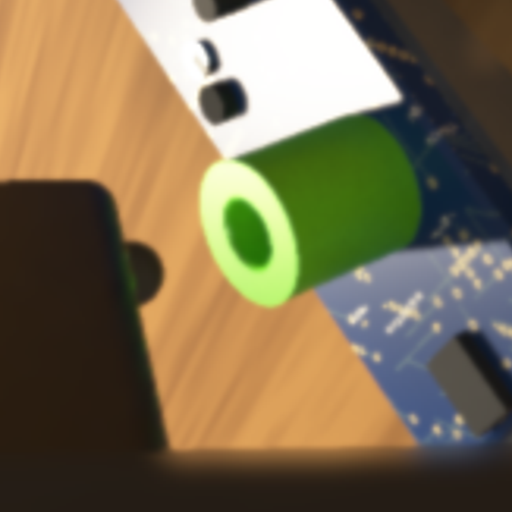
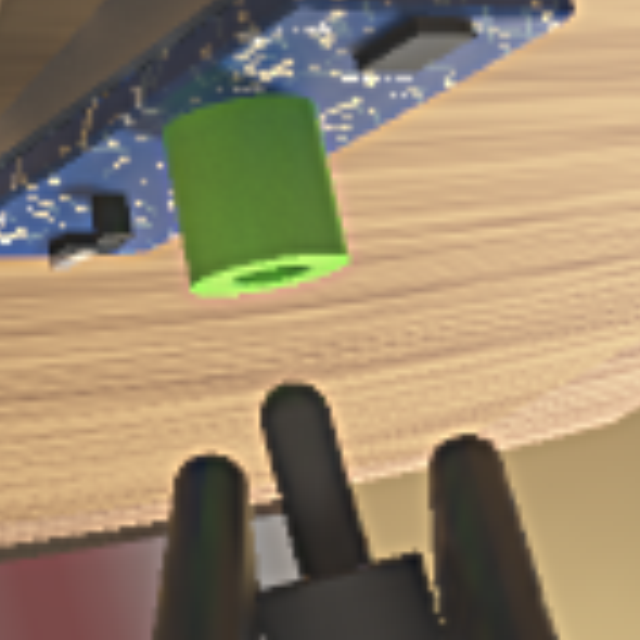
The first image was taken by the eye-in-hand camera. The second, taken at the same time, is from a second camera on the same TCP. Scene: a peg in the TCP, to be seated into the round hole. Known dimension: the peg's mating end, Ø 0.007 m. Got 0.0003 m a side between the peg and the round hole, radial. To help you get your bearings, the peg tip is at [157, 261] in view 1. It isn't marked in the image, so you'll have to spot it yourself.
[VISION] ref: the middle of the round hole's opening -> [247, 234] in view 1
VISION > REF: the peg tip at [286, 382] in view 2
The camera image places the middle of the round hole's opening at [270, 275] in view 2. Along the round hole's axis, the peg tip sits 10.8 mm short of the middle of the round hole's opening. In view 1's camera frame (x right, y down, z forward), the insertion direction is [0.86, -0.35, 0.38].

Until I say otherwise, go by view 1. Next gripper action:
Shift the peg 0.9 mm toward the bottom of the picture. Then push it straight in.
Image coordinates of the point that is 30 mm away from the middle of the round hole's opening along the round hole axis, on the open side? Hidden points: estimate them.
[0, 337]
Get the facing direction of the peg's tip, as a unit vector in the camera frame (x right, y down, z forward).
[0.85, -0.38, 0.36]
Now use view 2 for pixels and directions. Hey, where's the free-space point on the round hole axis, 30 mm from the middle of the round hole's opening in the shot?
[334, 571]
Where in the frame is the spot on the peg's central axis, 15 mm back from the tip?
[324, 529]
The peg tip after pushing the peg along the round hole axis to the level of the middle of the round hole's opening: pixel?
[264, 278]
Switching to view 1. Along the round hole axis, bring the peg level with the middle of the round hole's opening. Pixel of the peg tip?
[242, 226]
